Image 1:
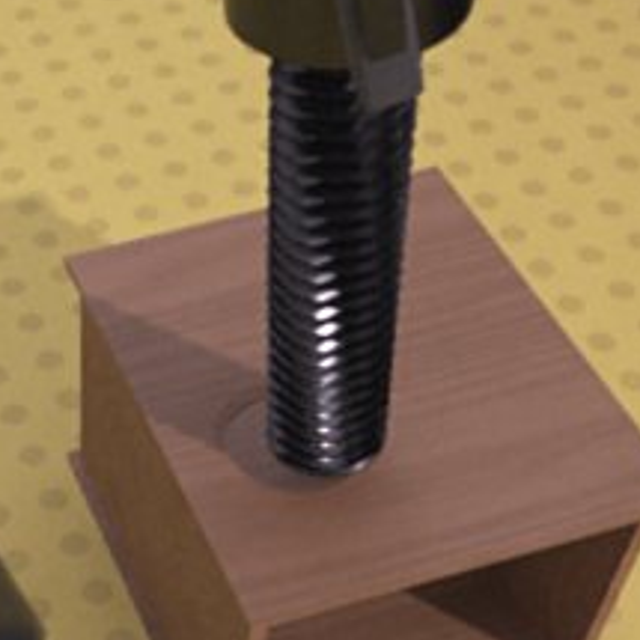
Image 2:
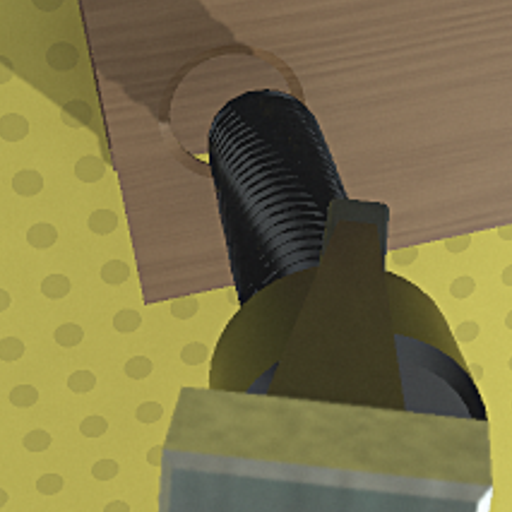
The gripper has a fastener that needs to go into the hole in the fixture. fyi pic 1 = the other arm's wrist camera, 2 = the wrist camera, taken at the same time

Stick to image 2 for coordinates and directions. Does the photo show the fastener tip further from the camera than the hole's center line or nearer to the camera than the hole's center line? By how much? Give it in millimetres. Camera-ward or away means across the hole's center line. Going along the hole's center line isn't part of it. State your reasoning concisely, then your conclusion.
Image 2: tip at (263,140), hole at (233,113)
Image 1: tip at (325,437), hole at (289,436)
Let g be the gap along the axis, d the offset away from image 2's camera, and s the offset to the right in image 2
s ≈ 3.0 mm
In image 2 it looks 6.3 mm out along the axis: 0.44 g + 0.9 d - 0.01 s = 6.3
In image 1 it looks 0.7 mm out along the axis: 0.68 g - 0.53 d + 0.5 s = 0.7
Solving: g = 3.1 mm, d = 5.5 mm
So: Further, 5.5 mm

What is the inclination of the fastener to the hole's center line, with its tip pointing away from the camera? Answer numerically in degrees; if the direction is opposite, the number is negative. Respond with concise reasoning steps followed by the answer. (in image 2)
Tip at (263,140)
50 mm back along its center line: (303,272)
If it were straight, that would be at (330,288)
The difference has a component of 25.0 px nearer to the camera
At about 5.86 px/mm, that's 25.0 / 5.86 = 4.3 mm
Its rear end leans asin(4.3 / 50) = 5° that way, so its tip points further from the camera
So: 5

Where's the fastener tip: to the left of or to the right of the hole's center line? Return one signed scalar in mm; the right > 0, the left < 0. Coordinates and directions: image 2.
3.0

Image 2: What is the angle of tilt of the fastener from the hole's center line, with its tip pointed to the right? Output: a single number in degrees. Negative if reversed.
3
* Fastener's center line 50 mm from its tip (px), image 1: (338,185)
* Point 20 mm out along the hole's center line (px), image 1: (302,351)
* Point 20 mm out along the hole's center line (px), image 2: (254,164)
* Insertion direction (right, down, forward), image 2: [-0.28, -0.46, 0.84]
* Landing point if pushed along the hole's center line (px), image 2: (260,133)
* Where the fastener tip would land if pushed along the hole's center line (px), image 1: (323,450)

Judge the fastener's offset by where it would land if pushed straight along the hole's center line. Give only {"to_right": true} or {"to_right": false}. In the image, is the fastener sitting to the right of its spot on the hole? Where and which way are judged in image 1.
{"to_right": true}
